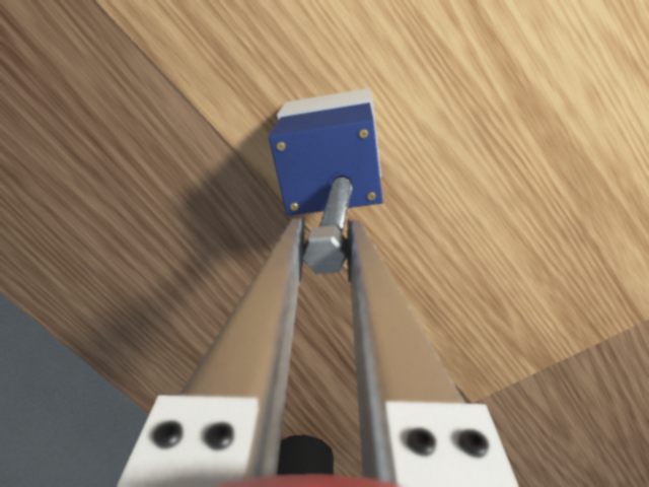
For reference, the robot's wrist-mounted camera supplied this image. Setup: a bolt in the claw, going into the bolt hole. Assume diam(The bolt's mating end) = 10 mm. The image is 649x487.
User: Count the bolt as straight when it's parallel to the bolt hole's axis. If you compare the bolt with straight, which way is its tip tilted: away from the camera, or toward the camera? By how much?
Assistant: Toward the camera, 3 degrees
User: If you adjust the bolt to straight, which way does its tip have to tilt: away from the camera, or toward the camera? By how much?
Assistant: Away from the camera, 3 degrees
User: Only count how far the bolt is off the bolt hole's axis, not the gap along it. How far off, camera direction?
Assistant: 2.0 mm too close to the camera.
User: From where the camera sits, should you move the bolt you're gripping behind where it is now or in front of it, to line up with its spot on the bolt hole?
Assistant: Behind
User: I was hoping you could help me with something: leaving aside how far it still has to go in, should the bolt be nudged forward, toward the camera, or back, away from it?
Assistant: back
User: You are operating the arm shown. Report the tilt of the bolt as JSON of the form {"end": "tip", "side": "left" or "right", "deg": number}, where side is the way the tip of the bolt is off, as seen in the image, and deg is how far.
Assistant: {"end": "tip", "side": "right", "deg": 5}
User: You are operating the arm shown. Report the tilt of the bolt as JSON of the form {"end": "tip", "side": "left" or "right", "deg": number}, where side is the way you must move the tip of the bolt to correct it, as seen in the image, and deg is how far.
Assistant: {"end": "tip", "side": "left", "deg": 5}
